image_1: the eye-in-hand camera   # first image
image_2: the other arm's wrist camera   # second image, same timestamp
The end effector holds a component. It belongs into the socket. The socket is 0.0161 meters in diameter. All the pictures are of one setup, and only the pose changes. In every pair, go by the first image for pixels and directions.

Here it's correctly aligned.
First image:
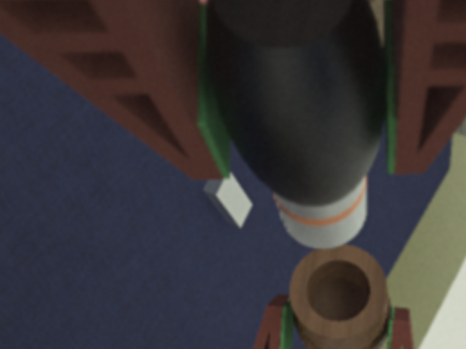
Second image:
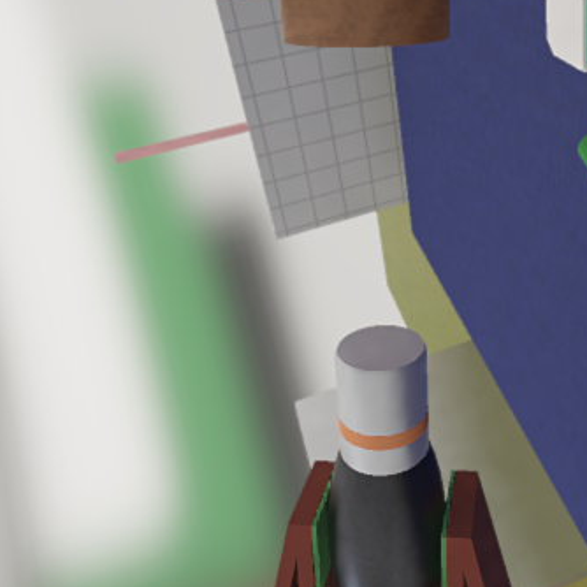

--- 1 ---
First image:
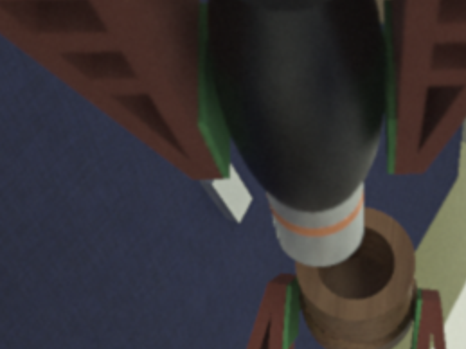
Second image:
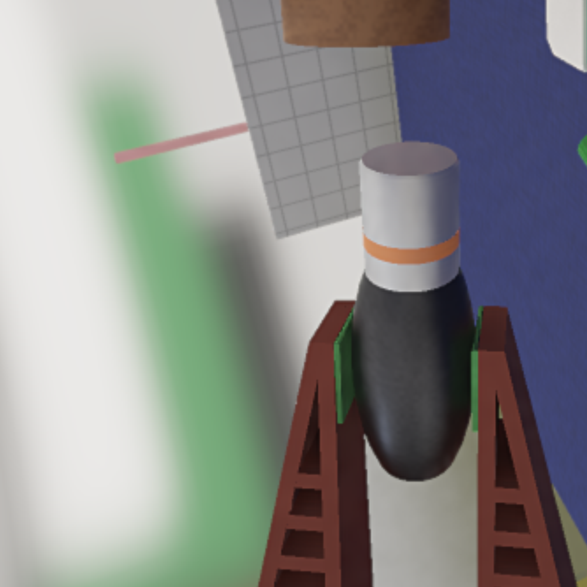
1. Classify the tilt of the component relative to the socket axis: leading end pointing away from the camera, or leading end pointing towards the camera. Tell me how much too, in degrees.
5.3° towards
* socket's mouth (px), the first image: (355, 262)
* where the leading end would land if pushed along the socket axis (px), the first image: (327, 264)
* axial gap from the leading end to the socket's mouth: 18.2 mm
